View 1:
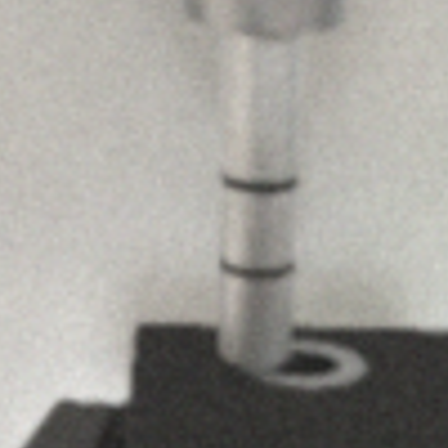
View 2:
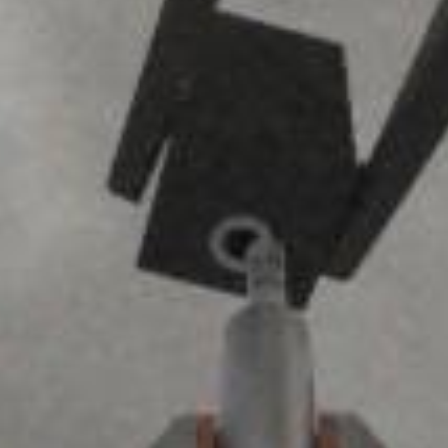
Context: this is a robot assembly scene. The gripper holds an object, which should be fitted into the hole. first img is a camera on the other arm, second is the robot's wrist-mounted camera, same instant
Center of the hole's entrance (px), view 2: (242, 244)
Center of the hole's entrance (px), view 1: (302, 364)
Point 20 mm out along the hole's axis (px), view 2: (235, 308)
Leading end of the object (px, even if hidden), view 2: (265, 250)
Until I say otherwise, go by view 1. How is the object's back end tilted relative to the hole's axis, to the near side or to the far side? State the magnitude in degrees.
Near side, 6 degrees
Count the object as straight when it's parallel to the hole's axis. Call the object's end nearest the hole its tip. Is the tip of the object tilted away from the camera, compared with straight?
Yes
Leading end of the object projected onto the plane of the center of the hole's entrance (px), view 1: (255, 363)
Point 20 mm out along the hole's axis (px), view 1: (311, 140)
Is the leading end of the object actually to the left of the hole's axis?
Yes
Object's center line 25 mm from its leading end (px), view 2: (266, 322)
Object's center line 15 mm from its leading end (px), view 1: (259, 198)
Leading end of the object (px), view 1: (255, 360)
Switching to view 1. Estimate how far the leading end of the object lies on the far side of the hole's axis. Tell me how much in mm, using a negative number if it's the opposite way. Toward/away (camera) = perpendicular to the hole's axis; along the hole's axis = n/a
0
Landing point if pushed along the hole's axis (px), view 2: (265, 249)
